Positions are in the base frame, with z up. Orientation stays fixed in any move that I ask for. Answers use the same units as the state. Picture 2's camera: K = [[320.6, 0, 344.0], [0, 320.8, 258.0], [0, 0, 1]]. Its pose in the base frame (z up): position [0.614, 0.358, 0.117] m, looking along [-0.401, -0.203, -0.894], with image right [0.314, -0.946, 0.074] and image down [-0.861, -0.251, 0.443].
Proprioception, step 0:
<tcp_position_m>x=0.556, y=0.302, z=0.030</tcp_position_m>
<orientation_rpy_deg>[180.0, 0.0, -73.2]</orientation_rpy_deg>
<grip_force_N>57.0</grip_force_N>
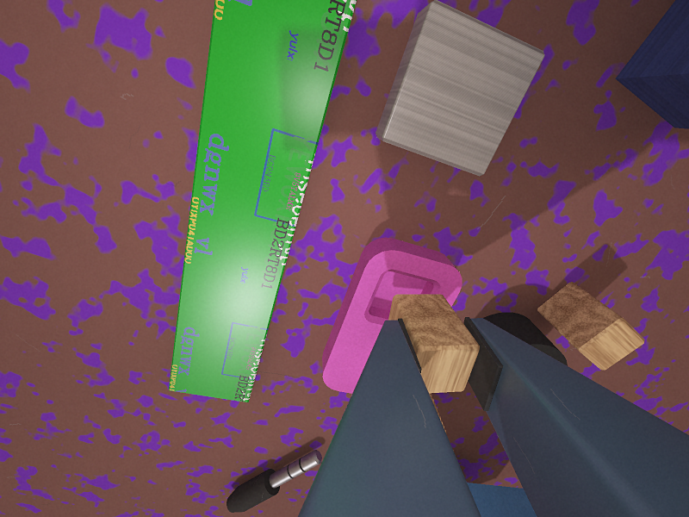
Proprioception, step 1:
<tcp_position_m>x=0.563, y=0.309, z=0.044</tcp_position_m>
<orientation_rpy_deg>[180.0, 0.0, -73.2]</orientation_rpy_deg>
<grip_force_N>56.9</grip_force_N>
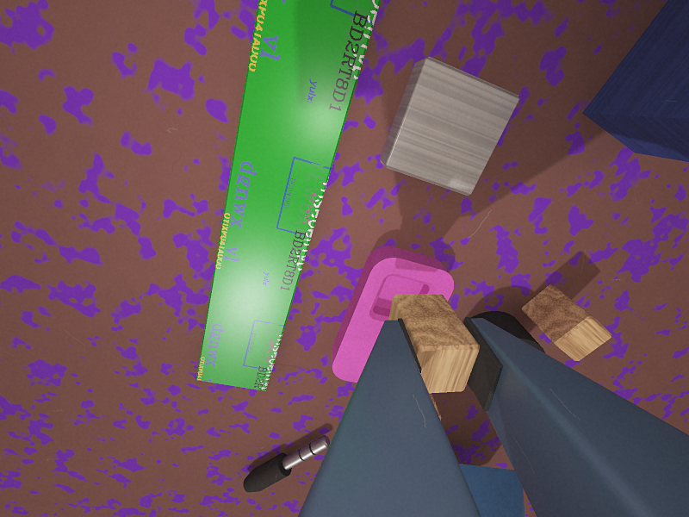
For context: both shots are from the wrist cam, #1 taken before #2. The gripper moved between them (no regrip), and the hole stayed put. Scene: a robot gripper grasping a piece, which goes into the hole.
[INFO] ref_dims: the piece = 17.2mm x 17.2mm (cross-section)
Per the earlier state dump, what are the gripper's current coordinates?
x=0.563, y=0.309, z=0.044
